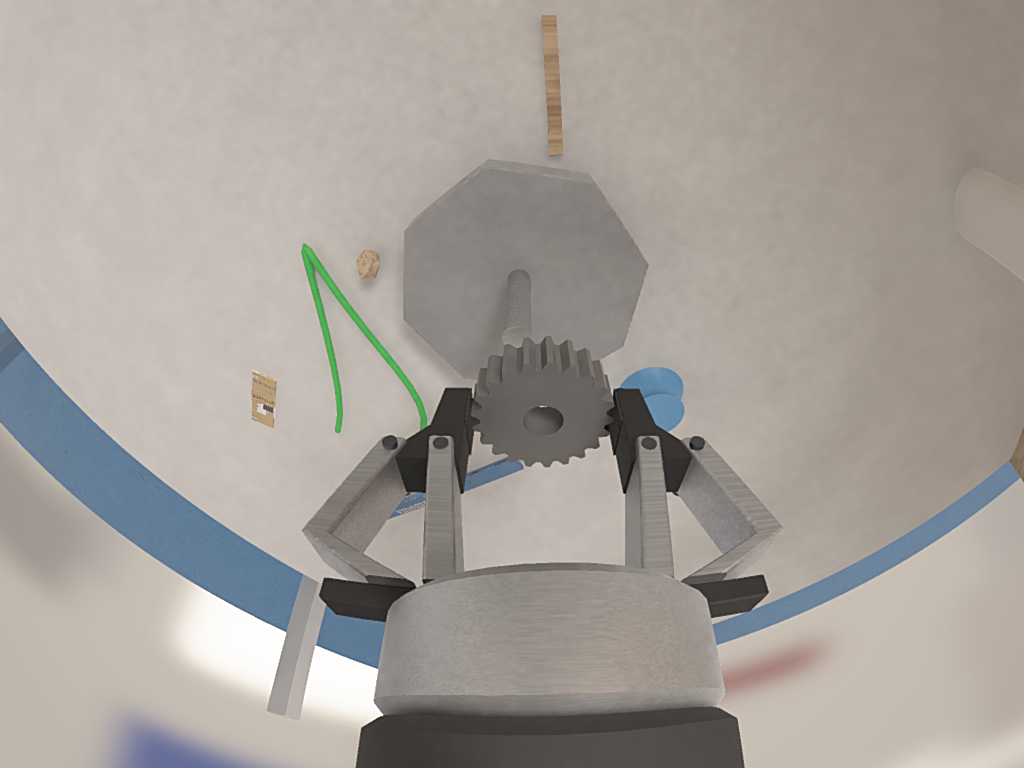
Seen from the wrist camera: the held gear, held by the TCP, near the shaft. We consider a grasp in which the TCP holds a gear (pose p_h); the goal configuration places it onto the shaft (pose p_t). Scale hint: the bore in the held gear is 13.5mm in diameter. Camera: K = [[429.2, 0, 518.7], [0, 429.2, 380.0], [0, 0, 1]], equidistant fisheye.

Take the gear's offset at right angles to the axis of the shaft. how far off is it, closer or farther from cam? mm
closer, 1 mm

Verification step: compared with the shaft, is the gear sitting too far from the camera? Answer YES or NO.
NO

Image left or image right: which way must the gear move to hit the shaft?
Image left

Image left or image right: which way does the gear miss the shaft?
Image right
